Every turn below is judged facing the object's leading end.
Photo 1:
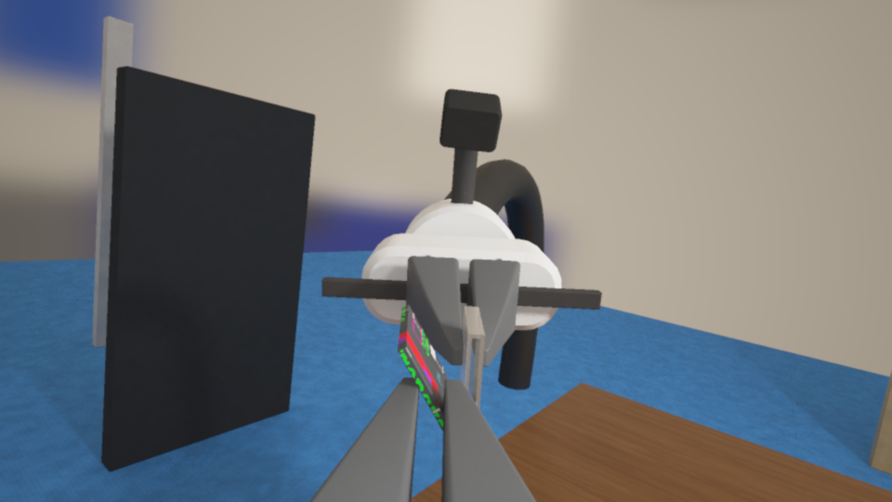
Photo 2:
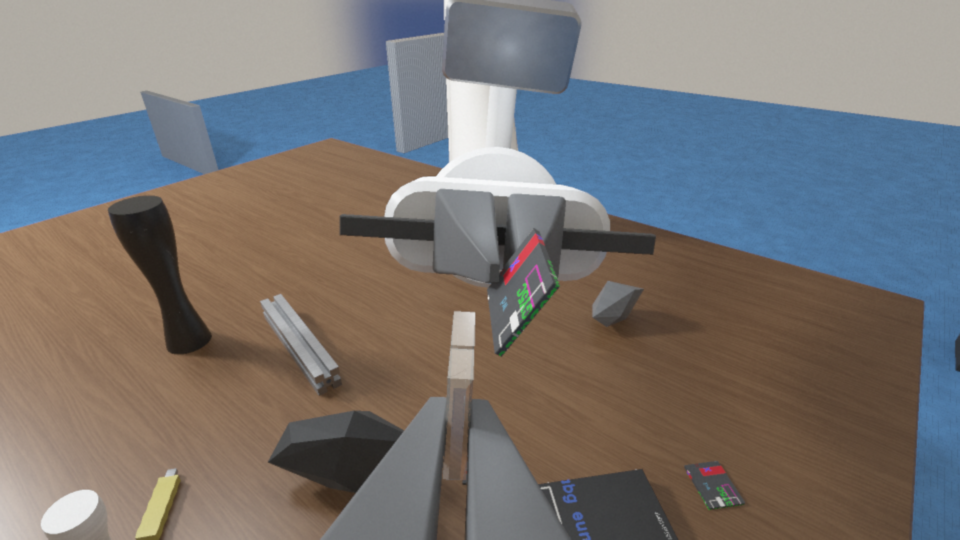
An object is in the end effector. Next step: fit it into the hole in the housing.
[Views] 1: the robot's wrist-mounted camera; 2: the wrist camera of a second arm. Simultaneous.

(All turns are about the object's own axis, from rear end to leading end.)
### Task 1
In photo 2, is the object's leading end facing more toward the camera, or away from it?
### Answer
Toward
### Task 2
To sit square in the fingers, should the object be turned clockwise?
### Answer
No
